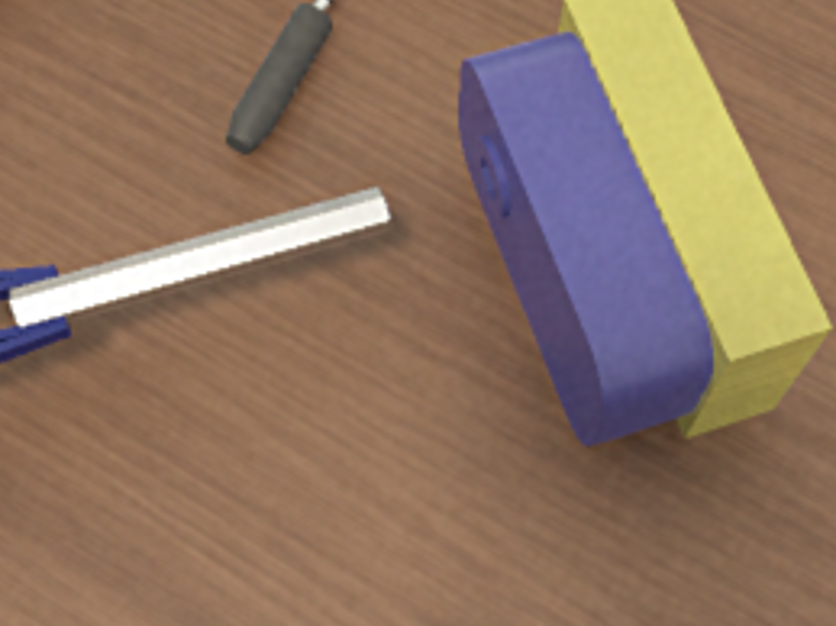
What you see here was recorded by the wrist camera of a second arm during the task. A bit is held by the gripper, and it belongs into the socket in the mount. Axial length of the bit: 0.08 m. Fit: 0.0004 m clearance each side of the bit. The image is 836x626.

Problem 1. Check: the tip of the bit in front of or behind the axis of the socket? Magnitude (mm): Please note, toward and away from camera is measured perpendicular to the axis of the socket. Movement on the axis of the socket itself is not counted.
Hard to tell from this view: somewhere between 9.0 mm in front and 6.0 mm behind. I'd look again from closer, or from another side.
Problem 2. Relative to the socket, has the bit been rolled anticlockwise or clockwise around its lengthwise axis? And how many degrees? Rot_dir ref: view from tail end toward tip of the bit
Hard to tell from this view: probably between 5° clockwise and 29° anticlockwise. A closer look or another angle would help.
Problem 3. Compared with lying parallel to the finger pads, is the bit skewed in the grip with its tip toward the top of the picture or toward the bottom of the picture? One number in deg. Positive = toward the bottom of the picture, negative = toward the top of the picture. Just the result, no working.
-3
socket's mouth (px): (488, 178)
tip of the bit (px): (386, 208)
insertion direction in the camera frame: [0.94, -0.30, 0.15]
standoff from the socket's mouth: 23.2 mm
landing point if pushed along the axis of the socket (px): (488, 178)
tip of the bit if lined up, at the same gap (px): (386, 208)
